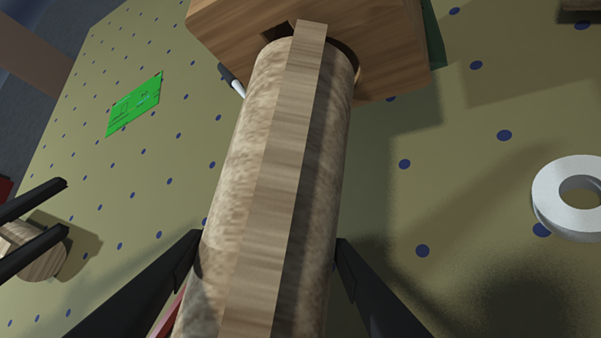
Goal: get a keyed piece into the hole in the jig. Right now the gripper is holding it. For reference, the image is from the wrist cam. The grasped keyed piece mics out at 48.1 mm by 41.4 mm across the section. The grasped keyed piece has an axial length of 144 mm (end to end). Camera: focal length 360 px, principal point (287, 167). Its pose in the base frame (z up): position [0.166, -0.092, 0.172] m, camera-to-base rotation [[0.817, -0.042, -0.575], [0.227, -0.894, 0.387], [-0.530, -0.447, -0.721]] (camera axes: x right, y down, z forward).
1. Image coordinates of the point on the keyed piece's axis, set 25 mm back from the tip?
(293, 125)

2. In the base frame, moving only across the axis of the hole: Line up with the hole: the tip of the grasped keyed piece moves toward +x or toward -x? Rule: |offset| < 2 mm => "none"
none

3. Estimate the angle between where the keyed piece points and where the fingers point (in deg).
53

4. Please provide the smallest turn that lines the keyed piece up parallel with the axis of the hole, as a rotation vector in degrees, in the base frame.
[4, 1, 4]

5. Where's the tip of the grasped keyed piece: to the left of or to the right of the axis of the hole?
left

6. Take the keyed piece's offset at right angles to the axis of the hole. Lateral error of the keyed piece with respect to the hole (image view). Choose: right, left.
Left

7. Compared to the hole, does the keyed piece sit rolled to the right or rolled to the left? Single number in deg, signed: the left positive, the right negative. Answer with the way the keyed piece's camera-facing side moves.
-36

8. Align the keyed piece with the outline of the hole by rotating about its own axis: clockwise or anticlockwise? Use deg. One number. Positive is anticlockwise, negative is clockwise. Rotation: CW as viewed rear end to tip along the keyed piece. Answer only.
36

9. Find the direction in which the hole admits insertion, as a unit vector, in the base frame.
[-0.17, 0.99, 0.00]

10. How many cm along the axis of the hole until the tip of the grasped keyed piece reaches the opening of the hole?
0.48 cm

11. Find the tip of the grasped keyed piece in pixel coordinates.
(304, 76)

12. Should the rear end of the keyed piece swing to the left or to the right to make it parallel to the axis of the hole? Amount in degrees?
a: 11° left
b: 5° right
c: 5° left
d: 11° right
b

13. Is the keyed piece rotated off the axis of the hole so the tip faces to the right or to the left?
right

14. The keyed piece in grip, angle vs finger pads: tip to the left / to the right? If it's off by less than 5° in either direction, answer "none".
right

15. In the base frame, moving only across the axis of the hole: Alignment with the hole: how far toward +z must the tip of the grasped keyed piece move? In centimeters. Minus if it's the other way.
-0.46

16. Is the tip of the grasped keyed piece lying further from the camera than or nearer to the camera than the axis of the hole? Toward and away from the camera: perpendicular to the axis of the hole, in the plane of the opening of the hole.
nearer

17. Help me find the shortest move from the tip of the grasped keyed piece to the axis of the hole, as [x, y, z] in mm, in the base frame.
[0.1, 0.0, -4.6]

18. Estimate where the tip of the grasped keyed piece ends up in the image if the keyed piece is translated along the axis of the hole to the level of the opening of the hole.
(304, 68)

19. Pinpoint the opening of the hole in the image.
(310, 75)
